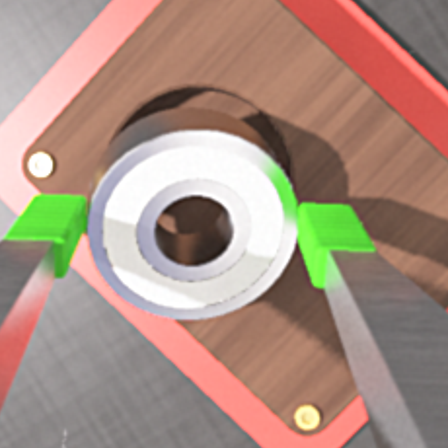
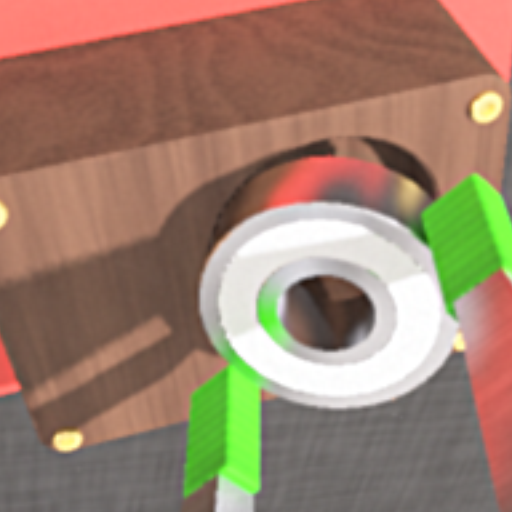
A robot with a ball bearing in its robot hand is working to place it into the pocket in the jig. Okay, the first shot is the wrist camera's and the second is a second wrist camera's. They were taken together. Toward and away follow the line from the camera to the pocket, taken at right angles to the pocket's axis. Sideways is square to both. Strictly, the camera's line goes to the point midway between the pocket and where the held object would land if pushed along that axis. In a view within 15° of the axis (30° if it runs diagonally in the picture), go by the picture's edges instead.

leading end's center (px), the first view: (187, 201)
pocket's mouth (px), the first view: (197, 180)
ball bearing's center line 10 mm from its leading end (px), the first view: (192, 222)
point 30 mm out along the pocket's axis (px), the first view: (182, 188)
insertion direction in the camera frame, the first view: [0.07, -0.07, 1.00]
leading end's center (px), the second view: (334, 263)
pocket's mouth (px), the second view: (327, 237)
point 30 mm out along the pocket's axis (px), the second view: (382, 355)
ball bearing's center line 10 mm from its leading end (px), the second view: (329, 299)
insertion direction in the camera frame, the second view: [-0.26, -0.65, 0.71]
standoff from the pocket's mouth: 10.6 mm
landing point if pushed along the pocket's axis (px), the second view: (316, 224)
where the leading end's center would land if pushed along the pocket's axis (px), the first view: (192, 197)

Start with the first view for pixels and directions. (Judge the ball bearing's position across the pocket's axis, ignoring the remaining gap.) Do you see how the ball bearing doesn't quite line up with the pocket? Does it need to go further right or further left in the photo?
It needs to go further right.

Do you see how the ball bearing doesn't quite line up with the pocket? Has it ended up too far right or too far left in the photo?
It's ended up too far left.

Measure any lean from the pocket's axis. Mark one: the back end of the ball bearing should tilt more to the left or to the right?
left

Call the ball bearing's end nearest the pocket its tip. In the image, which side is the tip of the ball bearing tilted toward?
Left

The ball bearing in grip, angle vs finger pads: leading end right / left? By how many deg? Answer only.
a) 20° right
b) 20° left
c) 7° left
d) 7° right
c

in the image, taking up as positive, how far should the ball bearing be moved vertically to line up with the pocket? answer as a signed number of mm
+3.9 mm

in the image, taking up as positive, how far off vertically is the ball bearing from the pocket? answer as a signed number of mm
-3.9 mm

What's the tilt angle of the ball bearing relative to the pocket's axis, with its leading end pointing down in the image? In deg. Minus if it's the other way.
-21

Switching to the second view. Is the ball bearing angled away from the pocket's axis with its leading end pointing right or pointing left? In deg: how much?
right, 19°

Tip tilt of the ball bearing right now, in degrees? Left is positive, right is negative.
-19°
